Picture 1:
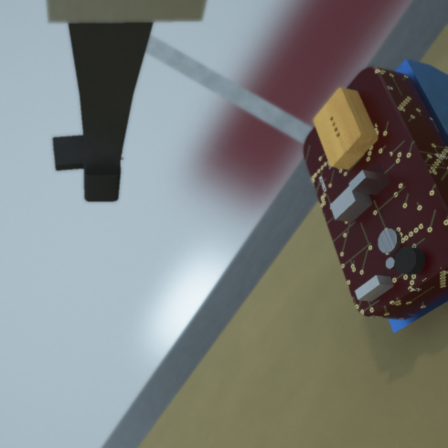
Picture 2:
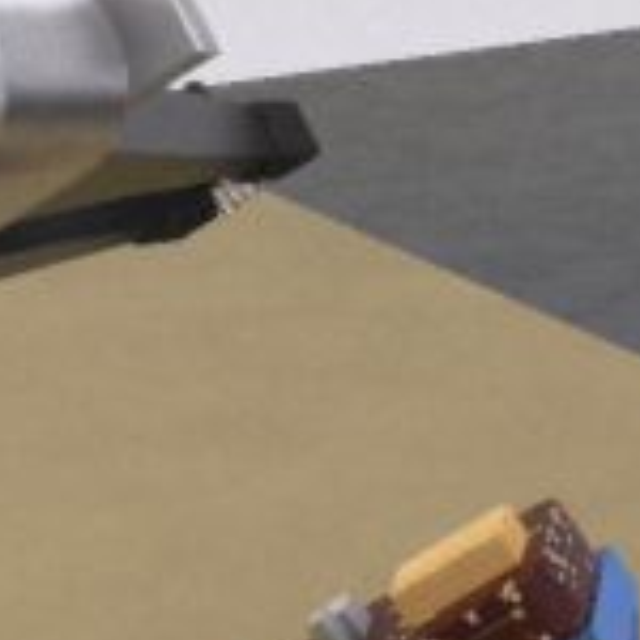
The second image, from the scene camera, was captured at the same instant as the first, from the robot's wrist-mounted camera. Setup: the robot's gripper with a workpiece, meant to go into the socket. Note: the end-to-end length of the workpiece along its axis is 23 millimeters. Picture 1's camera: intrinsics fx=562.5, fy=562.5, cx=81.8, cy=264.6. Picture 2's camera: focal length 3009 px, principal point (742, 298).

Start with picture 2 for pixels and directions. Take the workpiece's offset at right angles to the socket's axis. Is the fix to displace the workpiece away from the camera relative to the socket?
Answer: No
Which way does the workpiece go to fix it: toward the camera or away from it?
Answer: Toward the camera, 23.6 mm.
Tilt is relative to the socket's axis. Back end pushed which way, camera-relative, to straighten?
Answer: Toward the camera.
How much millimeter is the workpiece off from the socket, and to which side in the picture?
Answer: 4.7 mm to the right
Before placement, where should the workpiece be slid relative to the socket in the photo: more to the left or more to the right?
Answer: It should be slid more to the left.
